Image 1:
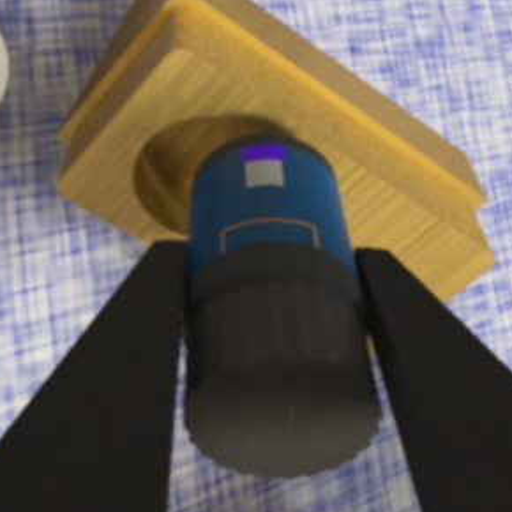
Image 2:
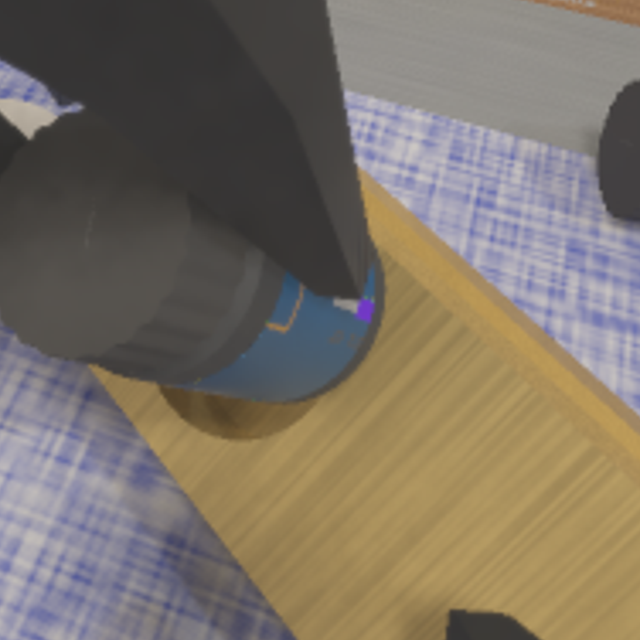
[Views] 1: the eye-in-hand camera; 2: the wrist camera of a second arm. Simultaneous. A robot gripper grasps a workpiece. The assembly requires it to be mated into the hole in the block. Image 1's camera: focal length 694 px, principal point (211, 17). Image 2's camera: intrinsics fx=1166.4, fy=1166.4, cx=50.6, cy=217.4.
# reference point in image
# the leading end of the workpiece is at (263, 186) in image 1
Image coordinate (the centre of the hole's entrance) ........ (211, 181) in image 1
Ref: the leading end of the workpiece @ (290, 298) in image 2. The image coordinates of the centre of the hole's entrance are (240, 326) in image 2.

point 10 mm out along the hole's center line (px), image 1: (210, 214)
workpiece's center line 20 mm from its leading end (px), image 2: (217, 275)
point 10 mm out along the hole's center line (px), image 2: (205, 316)
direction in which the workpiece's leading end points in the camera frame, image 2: [0.62, 0.20, 0.76]
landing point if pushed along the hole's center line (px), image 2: (309, 305)
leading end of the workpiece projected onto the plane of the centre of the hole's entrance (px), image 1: (262, 166)
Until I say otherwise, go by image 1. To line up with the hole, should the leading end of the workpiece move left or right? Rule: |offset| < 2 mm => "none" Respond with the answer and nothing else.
left
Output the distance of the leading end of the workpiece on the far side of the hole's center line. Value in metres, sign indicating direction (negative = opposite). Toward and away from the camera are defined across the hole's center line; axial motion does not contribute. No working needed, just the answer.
-0.004
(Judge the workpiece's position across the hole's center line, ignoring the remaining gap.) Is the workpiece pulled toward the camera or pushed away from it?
pulled
